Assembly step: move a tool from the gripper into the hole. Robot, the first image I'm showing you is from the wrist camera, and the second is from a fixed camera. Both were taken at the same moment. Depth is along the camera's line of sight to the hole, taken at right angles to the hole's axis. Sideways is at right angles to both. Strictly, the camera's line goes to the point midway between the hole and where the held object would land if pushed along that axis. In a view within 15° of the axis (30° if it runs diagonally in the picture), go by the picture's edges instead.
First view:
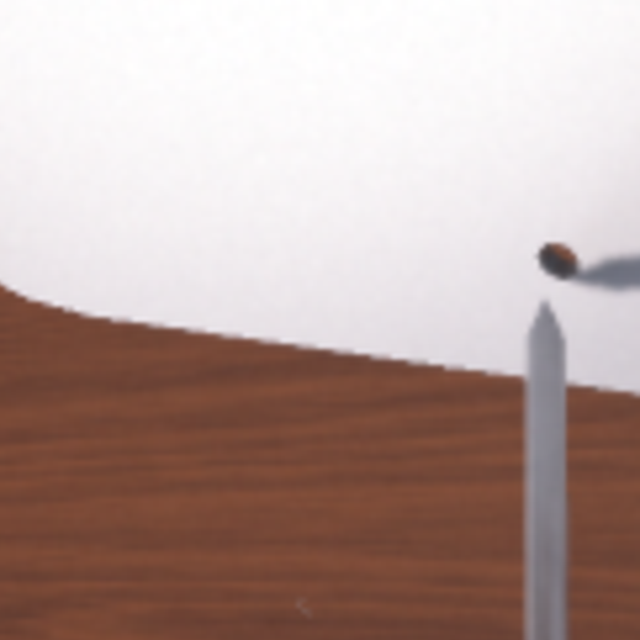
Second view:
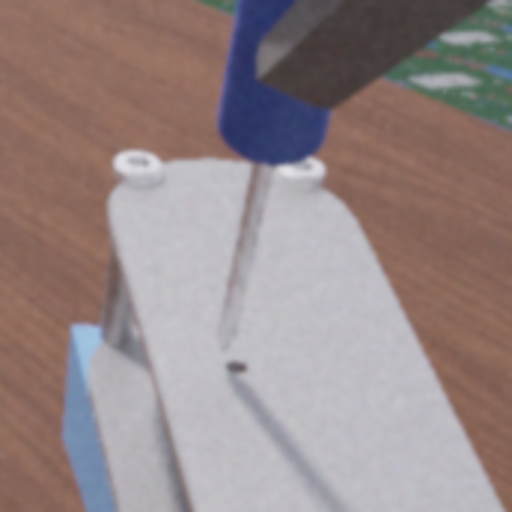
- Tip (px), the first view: (545, 301)
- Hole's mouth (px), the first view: (558, 261)
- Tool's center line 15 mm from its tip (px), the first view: (546, 473)
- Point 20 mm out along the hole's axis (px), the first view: (428, 469)
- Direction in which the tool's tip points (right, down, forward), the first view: [0.00, -0.75, 0.66]
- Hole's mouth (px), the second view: (236, 367)
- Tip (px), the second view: (222, 352)
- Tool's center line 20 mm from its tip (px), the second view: (245, 247)
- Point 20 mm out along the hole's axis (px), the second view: (261, 220)
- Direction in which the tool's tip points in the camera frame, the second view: [-0.01, 0.61, 0.79]
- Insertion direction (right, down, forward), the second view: [-0.06, 0.86, 0.51]
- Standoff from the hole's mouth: 1.8 mm
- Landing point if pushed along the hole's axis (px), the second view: (220, 364)
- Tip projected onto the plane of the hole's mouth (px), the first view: (555, 284)
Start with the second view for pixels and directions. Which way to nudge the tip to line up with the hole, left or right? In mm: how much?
1.9 mm right
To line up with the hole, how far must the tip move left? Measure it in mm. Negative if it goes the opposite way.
-1.9
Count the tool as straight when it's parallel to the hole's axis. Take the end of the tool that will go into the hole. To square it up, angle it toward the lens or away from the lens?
Toward the lens
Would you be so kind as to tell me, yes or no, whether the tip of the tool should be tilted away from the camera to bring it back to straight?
No
